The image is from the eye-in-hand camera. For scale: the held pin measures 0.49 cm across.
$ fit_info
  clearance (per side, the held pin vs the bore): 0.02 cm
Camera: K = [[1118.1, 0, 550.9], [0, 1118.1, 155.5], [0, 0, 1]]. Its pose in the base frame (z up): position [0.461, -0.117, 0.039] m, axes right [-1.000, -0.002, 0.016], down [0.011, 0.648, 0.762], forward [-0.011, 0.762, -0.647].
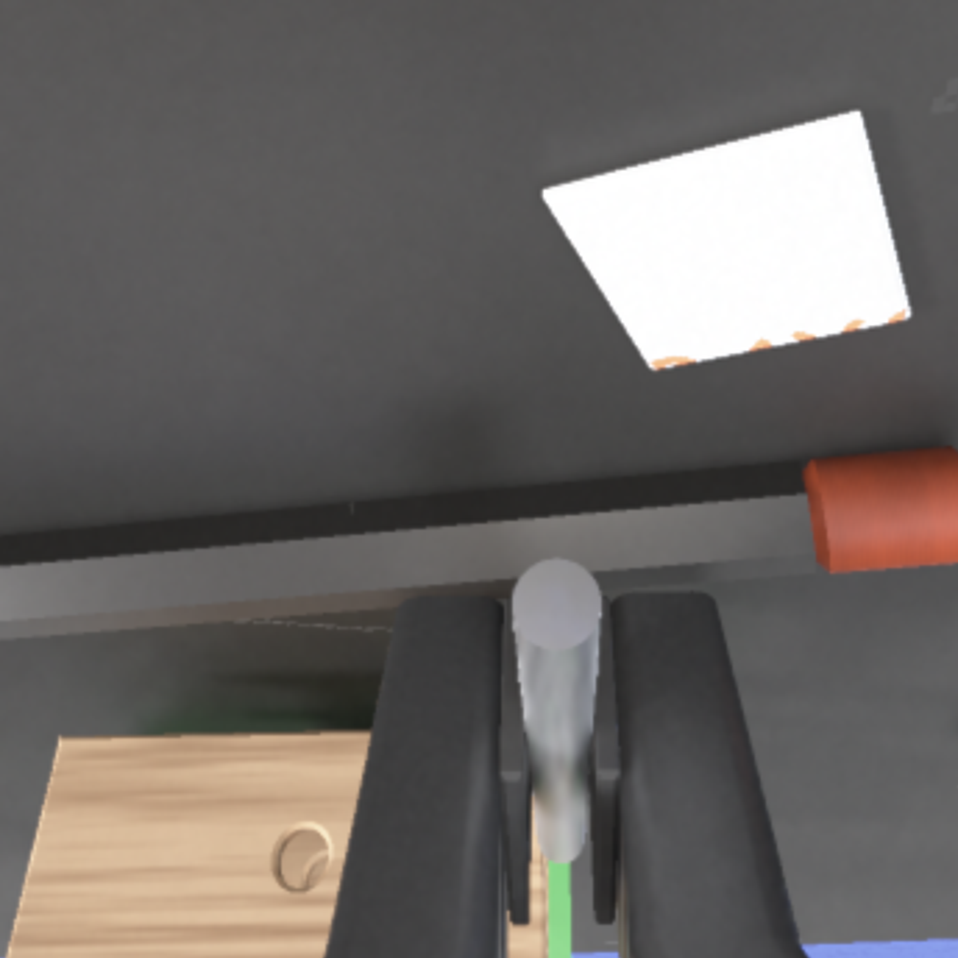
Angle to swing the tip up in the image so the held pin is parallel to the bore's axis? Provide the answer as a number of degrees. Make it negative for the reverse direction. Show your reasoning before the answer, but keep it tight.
Tip at (561, 835)
50 mm back along its center line: (558, 699)
If it were straight, that would be at (558, 699)
The difference has a component of 0.0 px down in the image
At about 15.92 px/mm, that's 0.0 / 15.92 = 0.0 mm
Its back end leans asin(0.0 / 50) = 0° that way
Final answer: 0

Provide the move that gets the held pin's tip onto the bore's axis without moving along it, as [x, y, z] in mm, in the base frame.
[26.2, 0.3, 1.4]

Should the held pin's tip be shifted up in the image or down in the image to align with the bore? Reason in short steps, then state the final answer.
Tip at (561, 835), bore at (302, 856)
Gap along the axis ≈ 0.2 mm
Pushed straight in, it lands at (561, 835)
Its miss has a component of 20.4 px up in the image
Scale that way ≈ 11.48 px/mm
Offset = 20.4 / 11.48 = 1.8 mm
Final answer: down

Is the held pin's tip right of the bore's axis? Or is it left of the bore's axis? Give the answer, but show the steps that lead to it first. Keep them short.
Tip at (561, 835), bore at (302, 856)
Gap along the axis ≈ 0.2 mm
Pushed straight in, it lands at (561, 835)
Its miss has a component of 257.9 px right
Scale that way ≈ 9.85 px/mm
Offset = 257.9 / 9.85 = 26.2 mm
Final answer: right

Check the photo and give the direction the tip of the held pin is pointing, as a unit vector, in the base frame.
[-0.01, 1.00, 0.00]

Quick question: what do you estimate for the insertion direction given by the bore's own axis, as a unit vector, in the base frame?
[-0.01, 1.00, 0.00]

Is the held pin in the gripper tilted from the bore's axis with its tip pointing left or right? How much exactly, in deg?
0 deg
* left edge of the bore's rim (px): (276, 856)
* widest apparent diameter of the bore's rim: 62 px
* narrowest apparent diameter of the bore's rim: 50 px
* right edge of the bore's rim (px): (327, 856)
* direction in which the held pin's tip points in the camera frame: [0.01, 0.65, 0.76]
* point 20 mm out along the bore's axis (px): (260, 817)
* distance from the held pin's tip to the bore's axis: 26.2 mm
